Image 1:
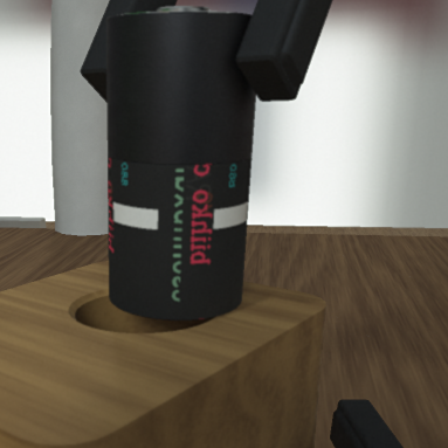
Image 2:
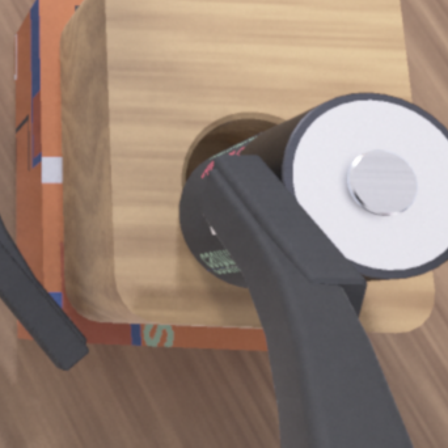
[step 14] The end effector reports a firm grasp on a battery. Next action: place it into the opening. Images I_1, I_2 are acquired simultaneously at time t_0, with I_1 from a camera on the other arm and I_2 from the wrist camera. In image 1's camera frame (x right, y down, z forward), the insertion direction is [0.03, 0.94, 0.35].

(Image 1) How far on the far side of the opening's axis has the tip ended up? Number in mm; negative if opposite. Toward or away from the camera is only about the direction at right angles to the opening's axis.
3.1

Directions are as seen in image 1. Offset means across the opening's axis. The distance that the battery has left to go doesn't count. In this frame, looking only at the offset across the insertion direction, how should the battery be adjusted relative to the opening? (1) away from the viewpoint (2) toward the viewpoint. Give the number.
2

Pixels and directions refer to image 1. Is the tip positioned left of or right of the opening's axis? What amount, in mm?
right, 5.9 mm

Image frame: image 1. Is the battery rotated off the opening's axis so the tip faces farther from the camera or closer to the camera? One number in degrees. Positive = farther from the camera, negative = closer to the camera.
1
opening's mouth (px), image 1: [144, 306]
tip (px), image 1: [174, 298]
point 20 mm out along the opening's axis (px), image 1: [142, 202]
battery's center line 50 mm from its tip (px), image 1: [183, 16]
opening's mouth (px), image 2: [258, 187]
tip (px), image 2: [248, 218]
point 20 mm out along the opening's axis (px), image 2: [306, 171]
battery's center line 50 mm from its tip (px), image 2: [379, 183]
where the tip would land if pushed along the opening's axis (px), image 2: [246, 218]
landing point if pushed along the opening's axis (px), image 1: [174, 301]

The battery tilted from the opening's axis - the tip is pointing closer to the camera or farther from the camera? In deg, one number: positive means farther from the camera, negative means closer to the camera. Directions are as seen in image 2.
2

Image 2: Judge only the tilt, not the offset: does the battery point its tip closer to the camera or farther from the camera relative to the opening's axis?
farther
